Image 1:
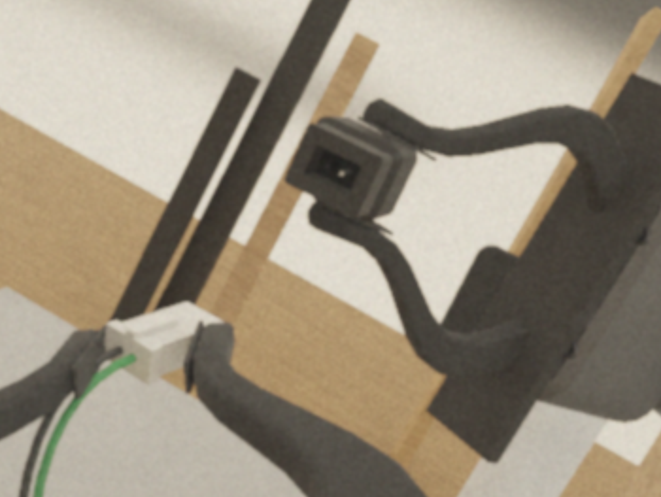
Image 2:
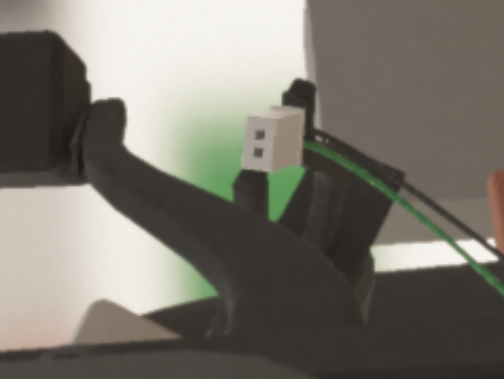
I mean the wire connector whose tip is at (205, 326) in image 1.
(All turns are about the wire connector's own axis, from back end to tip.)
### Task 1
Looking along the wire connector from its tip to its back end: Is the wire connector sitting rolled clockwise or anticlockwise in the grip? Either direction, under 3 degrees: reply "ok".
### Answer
Anticlockwise
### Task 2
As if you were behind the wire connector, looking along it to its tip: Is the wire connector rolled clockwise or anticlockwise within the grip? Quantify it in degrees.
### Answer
Clockwise, 16 degrees
